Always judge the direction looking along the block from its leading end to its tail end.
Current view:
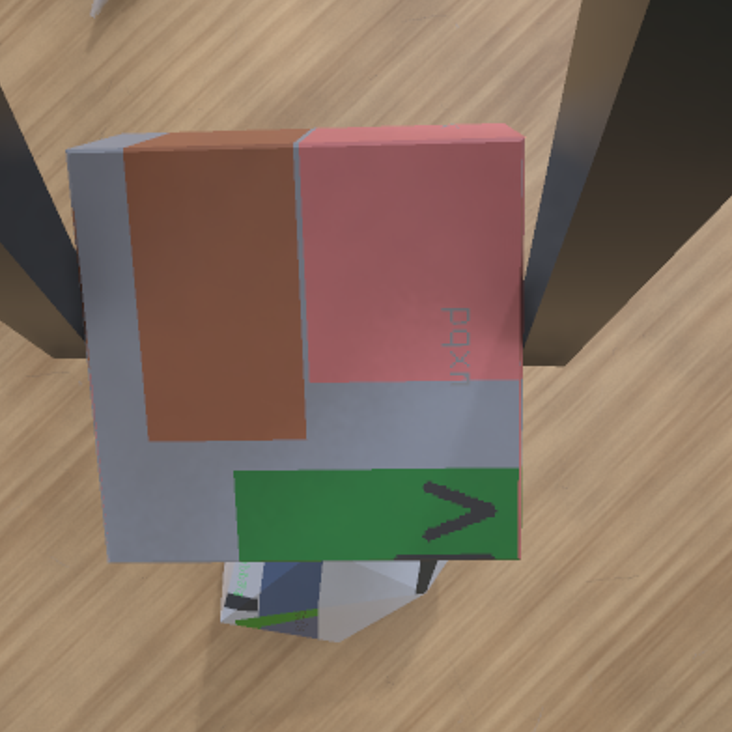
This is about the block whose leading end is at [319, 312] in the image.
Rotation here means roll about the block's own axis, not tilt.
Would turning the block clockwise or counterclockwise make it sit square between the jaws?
counterclockwise
